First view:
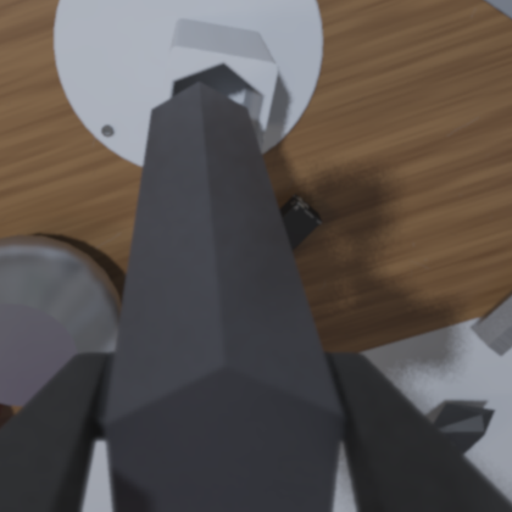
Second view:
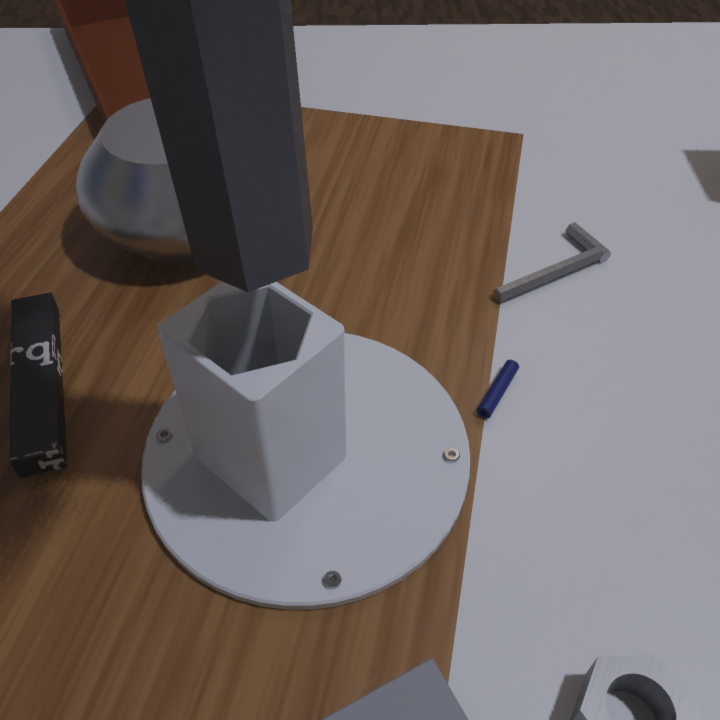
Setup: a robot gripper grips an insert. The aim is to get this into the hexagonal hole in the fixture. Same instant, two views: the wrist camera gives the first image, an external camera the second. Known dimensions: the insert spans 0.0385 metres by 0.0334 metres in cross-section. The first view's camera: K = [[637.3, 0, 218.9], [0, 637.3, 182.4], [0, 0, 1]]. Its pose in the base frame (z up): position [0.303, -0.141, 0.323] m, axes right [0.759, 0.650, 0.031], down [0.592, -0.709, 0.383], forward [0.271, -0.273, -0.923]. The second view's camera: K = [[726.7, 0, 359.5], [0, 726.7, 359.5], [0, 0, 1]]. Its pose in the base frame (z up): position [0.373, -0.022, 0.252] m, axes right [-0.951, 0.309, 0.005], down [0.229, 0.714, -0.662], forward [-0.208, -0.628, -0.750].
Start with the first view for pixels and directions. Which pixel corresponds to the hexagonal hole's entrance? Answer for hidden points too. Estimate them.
(214, 114)

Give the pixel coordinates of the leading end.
(199, 134)

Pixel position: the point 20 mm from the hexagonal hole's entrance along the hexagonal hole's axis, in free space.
(216, 130)

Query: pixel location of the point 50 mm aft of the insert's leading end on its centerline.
(204, 194)

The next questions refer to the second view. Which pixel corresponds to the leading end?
(255, 248)

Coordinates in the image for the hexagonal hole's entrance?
(250, 327)

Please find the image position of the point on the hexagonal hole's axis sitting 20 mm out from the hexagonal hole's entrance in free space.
(243, 282)

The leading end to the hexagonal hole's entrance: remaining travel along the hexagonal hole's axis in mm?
30 mm

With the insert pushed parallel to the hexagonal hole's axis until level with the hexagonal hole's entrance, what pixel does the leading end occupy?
(265, 317)

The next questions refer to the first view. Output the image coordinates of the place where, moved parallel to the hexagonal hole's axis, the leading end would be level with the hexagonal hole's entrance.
(199, 111)

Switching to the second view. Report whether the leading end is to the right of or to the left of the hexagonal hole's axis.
Right

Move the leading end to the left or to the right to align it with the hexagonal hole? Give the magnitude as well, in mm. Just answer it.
Left, 5 mm

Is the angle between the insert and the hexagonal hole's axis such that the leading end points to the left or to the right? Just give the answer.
Right

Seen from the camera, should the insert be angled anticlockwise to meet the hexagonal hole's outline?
No

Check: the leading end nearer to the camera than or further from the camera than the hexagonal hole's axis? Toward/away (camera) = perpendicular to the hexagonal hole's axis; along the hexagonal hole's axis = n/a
Further

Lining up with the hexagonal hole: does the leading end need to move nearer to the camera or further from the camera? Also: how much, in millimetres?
Nearer, 3 mm

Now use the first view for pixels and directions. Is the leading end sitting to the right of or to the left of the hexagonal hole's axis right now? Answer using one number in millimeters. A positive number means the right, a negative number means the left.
-6

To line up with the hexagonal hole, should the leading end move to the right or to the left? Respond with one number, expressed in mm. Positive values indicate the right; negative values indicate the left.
6
